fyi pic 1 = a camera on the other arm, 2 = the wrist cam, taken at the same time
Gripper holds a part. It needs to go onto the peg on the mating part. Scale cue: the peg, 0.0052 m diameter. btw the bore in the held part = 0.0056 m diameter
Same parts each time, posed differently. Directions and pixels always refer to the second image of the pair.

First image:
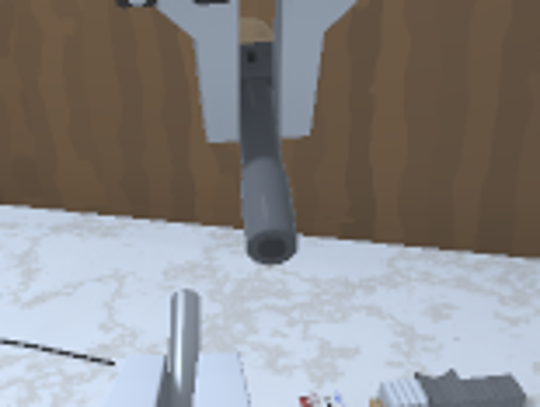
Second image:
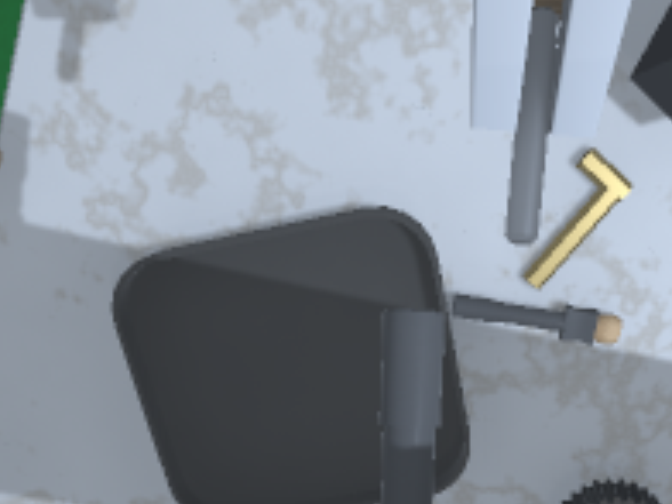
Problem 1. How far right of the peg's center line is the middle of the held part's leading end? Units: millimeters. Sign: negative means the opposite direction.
-15.8

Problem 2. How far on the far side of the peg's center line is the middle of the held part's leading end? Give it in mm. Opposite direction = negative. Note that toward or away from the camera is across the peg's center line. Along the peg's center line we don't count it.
0.5

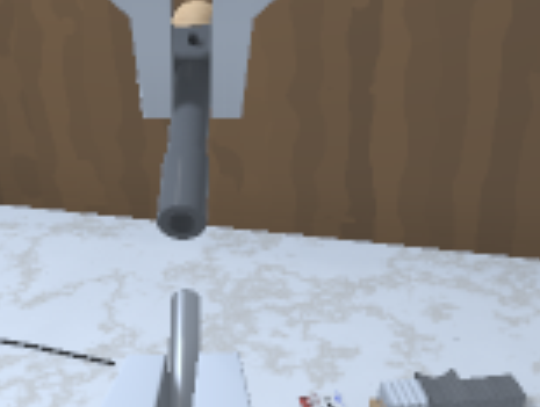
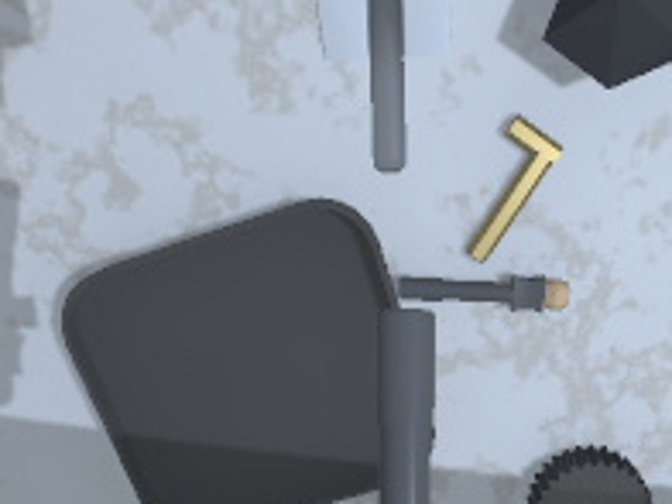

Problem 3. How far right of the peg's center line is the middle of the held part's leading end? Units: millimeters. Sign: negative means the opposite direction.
1.6

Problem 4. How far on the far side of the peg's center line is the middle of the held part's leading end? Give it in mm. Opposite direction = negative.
3.1

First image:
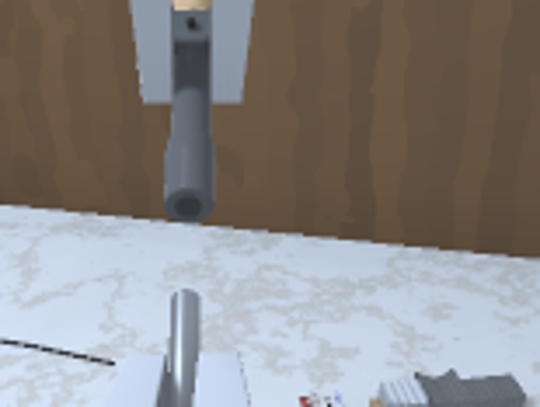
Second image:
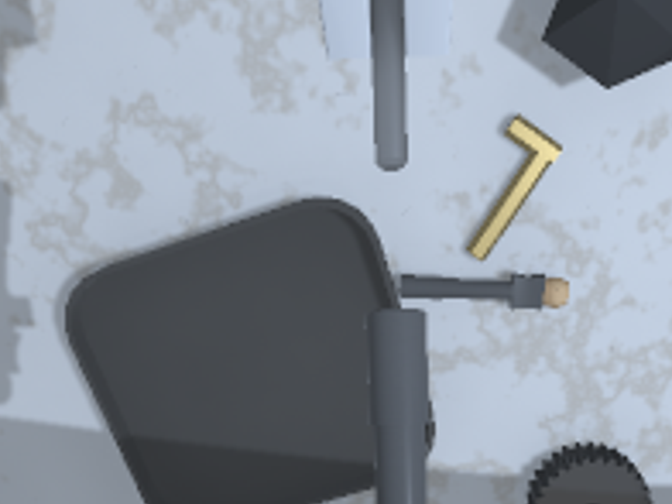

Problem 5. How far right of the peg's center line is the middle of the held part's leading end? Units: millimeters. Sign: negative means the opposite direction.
0.0

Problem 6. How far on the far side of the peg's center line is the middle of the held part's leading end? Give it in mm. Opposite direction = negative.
0.0
